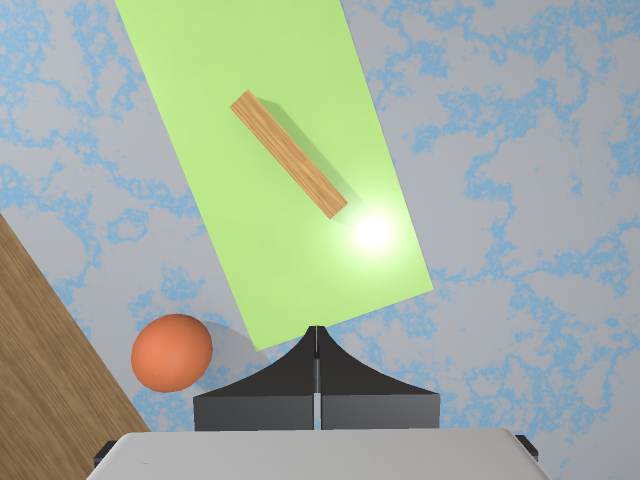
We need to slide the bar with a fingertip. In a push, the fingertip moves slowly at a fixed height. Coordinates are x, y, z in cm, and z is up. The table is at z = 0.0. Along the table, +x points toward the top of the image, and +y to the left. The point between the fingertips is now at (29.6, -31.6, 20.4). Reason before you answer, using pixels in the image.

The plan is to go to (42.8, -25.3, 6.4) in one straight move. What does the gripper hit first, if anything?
Path of the gripper's tip: (316, 339) to (240, 115)
Height above the table: 20.4 cm to 6.4 cm
Nothing is in the way.
Answer: Nothing
